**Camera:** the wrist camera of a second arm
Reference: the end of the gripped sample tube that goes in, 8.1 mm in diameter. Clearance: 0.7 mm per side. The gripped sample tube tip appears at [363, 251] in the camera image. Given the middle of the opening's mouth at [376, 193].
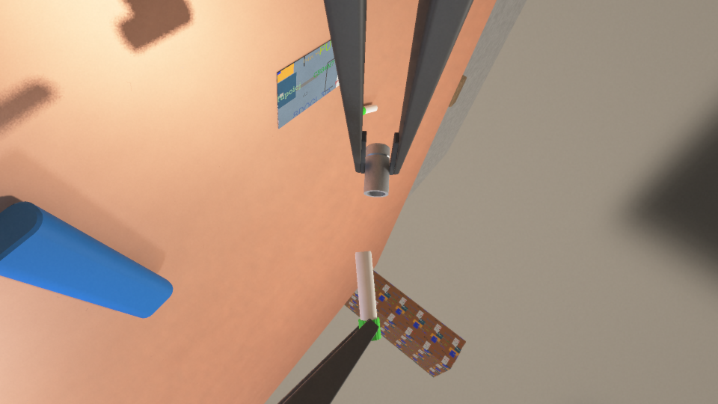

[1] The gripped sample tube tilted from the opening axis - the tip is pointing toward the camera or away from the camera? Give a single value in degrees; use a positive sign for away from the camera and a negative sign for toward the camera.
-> -8
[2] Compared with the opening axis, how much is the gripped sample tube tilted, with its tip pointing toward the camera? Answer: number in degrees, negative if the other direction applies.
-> 8
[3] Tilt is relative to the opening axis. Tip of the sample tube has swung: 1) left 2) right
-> 1
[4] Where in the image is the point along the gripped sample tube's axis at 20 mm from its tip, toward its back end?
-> [366, 293]
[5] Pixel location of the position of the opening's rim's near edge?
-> [376, 191]
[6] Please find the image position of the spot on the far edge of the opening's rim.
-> [375, 196]
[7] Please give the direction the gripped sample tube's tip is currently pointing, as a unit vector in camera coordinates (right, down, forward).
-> [-0.08, -0.99, 0.15]
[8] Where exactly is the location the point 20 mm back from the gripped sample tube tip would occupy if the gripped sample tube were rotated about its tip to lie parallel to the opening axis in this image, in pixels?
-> [361, 293]
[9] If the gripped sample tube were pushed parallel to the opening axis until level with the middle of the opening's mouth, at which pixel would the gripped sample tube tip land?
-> [365, 193]
